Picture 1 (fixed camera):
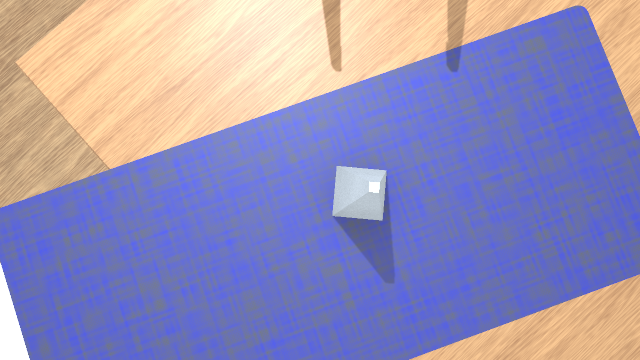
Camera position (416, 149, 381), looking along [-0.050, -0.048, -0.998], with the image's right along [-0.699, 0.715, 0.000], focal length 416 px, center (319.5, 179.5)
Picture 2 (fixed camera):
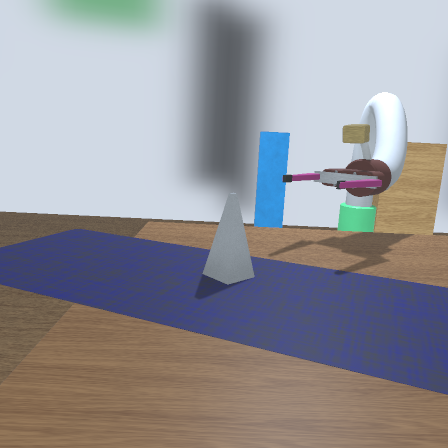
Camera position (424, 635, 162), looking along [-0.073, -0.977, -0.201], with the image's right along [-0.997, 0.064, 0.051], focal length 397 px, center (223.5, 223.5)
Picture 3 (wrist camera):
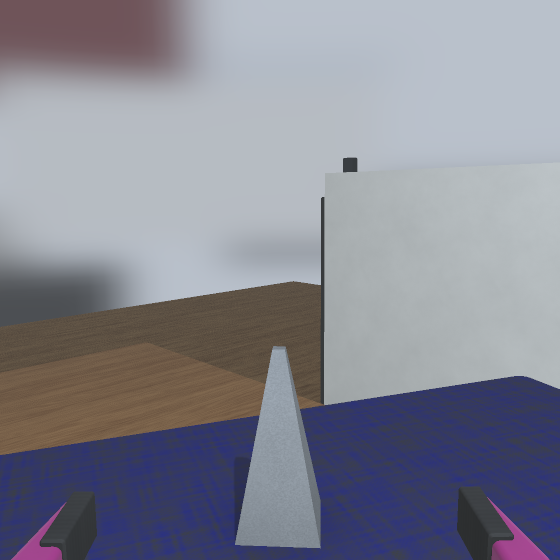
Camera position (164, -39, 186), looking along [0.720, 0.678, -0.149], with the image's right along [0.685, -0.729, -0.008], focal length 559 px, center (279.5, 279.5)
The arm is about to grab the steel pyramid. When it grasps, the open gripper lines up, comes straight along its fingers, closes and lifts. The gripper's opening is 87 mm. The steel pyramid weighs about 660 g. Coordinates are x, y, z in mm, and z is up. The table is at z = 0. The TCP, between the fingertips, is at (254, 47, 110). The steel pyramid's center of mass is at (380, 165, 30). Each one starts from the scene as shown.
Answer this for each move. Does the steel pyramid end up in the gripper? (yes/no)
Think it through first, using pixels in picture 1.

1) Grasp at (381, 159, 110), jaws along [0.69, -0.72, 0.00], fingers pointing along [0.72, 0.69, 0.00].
Open fingertips: (301, 180) and (435, 181)
Their height above the table: 110 mm
Way in: clear.
Between the pads: nothing. They close 3 mm to the side of it.
Answer: no

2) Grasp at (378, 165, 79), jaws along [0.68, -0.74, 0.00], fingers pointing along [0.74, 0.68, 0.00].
Open fingertips: (312, 185) and (431, 189)
Their height above the table: 79 mm
Way in: clear.
The fingers overlap it by 8 mm from their tips.
Width at the pads: 17 mm
Once gripped, the pads press on it about 10° from head-on.
Weight: about 660 g
Center of mass: (362, 191)
The pads can hold that.
Answer: yes
